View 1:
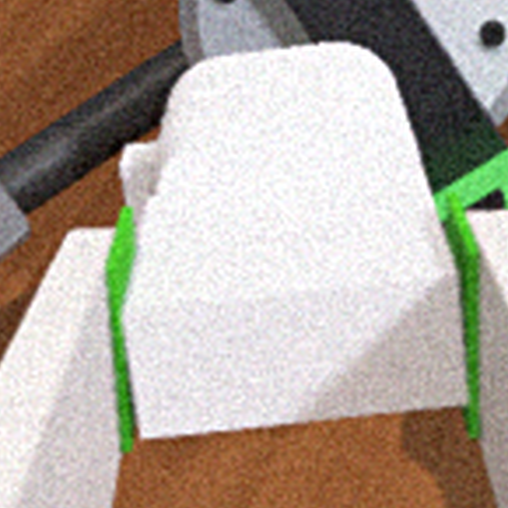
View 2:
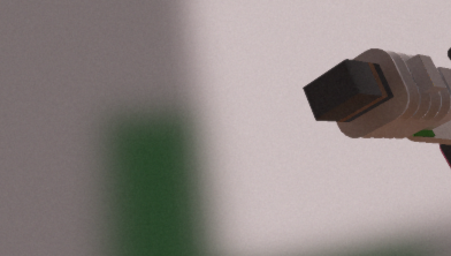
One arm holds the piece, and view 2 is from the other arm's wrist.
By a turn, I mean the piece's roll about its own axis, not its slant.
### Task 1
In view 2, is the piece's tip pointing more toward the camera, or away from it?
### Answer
toward
